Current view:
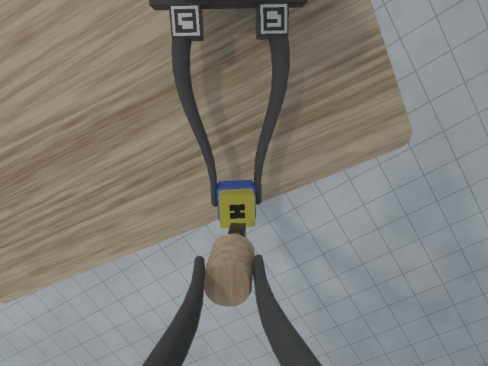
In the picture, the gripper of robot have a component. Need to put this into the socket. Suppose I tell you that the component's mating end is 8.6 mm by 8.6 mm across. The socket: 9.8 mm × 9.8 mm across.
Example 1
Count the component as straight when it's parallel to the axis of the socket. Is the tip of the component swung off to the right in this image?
Yes.
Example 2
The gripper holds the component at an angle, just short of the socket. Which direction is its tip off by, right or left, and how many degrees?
Right, 8 degrees
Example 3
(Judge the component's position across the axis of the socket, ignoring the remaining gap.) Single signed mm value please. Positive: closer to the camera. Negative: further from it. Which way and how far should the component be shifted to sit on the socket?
-1.5
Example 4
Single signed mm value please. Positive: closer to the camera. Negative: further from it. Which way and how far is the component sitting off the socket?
1.5
